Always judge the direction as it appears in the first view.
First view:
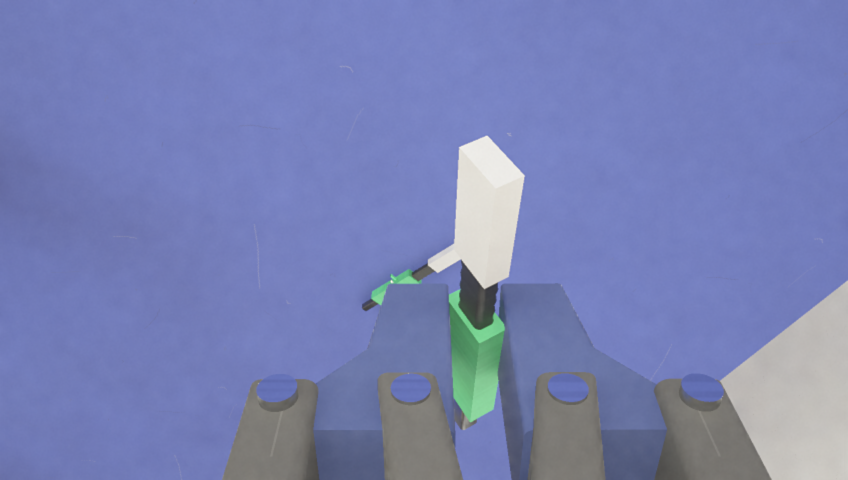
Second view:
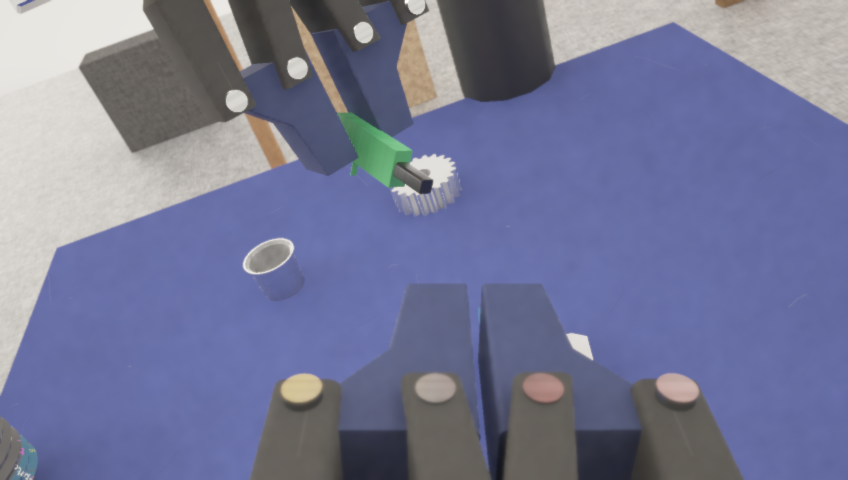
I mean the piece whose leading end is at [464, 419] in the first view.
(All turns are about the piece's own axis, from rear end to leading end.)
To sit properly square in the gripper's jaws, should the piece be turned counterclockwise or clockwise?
clockwise
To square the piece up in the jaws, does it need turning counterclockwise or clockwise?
clockwise
